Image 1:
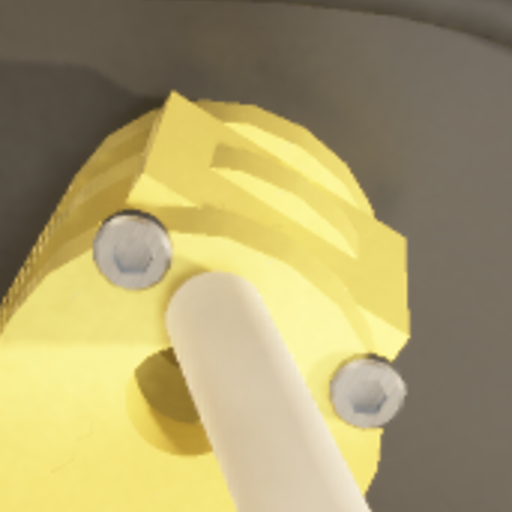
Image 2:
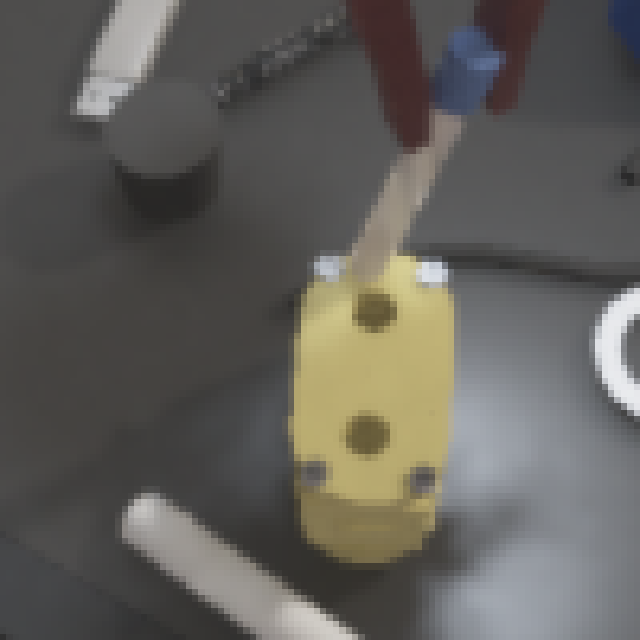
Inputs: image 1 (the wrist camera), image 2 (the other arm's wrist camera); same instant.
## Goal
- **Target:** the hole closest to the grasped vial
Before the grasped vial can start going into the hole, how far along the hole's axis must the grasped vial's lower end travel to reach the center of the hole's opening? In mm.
3 mm
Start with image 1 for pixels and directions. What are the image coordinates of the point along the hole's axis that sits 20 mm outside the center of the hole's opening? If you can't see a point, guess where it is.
[162, 508]
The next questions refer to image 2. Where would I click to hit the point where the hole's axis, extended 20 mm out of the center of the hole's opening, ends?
[376, 266]
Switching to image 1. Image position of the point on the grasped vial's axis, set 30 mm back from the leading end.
[292, 489]
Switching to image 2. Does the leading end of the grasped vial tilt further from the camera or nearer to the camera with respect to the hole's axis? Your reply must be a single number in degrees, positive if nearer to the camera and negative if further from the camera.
5.2
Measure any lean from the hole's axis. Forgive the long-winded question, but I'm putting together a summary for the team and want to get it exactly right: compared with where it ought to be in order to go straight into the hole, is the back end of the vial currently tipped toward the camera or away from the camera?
Away
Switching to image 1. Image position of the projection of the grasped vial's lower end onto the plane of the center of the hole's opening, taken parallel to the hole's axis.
[216, 302]
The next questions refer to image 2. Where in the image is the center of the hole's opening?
[374, 311]
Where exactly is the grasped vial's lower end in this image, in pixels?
[366, 268]
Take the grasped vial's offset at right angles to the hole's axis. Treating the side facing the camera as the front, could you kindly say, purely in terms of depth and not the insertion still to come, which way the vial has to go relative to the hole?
Toward the front
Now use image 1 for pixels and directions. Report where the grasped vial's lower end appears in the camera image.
[213, 314]
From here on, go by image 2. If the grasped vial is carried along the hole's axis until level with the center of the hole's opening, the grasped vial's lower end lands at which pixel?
[365, 274]
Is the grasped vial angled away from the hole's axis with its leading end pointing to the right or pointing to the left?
left
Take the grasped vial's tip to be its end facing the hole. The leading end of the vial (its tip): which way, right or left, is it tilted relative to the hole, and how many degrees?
Left, 13.6°
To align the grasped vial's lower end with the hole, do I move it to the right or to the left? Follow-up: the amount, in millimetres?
right, 2 mm
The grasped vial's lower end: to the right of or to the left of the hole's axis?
left
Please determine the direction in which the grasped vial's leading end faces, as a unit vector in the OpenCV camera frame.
[-0.24, 0.36, 0.90]
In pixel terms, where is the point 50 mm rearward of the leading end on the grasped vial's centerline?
[435, 130]
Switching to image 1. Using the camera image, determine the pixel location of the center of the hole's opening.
[185, 402]
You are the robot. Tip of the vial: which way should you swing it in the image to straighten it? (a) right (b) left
a
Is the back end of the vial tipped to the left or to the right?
right
